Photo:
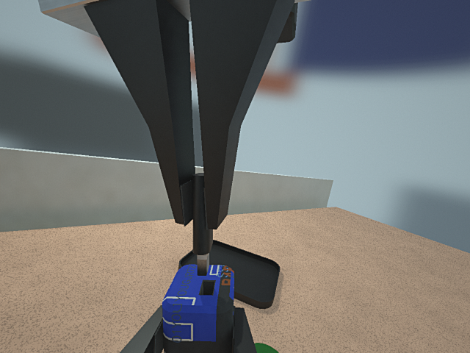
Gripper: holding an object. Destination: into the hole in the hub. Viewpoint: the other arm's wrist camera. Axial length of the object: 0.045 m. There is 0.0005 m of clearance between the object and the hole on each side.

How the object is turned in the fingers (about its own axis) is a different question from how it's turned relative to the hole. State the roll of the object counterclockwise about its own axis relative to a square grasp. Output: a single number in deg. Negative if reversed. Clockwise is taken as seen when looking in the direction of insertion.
15.8
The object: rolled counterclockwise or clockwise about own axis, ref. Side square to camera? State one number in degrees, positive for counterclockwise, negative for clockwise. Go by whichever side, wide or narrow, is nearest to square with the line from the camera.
-10.3
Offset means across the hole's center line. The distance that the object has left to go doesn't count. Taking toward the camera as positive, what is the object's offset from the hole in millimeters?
-4.7 mm
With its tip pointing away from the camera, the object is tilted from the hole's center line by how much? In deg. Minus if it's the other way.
-2.6
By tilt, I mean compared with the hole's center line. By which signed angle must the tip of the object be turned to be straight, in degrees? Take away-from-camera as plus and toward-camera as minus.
+2.6°
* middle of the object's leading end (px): (203, 270)
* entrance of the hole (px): (207, 287)
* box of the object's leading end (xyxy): [197, 266, 209, 276]
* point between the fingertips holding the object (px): (202, 221)
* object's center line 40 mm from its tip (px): (203, 184)
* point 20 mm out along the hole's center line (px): (207, 244)
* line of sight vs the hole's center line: 52.7°
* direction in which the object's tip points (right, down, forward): [-0.02, 1.00, 0.09]
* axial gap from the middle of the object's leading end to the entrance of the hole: 4.8 mm
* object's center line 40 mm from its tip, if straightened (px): (203, 185)
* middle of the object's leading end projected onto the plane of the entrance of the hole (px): (203, 280)
